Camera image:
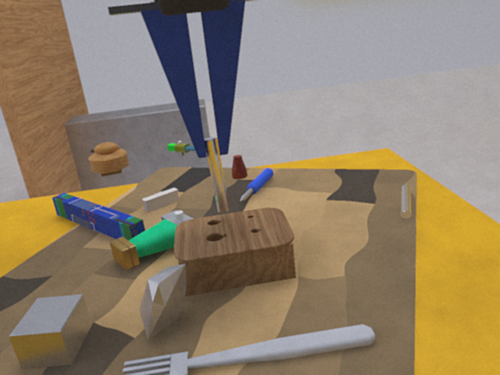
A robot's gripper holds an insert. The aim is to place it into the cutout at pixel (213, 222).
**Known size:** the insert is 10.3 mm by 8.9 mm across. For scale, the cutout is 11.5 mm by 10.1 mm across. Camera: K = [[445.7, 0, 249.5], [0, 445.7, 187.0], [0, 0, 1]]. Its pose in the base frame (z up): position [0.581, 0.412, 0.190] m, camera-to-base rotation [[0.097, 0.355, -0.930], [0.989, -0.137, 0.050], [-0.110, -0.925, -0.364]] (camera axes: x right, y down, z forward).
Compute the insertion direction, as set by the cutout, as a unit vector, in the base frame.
[0.00, 0.00, -1.00]

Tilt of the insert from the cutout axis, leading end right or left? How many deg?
2° right

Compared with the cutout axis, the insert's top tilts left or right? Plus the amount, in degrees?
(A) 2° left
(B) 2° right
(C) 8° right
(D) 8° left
A

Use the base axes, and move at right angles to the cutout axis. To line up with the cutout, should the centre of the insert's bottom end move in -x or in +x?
+x

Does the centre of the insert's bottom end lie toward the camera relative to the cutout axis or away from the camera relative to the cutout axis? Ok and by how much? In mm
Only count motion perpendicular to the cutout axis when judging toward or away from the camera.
5.9 mm away

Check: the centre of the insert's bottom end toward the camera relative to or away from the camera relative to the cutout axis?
Away

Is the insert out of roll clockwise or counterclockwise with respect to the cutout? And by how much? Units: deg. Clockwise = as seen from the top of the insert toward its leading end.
Can't tell exactly from this view: somewhere between 13° clockwise and 26° counterclockwise. I'd look again from closer, or from another side.

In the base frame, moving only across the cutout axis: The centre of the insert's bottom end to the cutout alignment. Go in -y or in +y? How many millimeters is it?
9.6 mm -y

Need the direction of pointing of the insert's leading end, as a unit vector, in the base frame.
[-0.01, 0.04, -1.00]
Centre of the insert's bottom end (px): (223, 210)
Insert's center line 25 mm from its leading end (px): (218, 183)
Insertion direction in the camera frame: [0.11, 0.92, 0.36]
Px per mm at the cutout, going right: 1.2
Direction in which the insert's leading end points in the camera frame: [0.15, 0.91, 0.38]
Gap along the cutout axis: 6.5 mm
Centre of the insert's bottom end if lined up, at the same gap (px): (212, 215)
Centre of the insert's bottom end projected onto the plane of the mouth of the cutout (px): (224, 217)
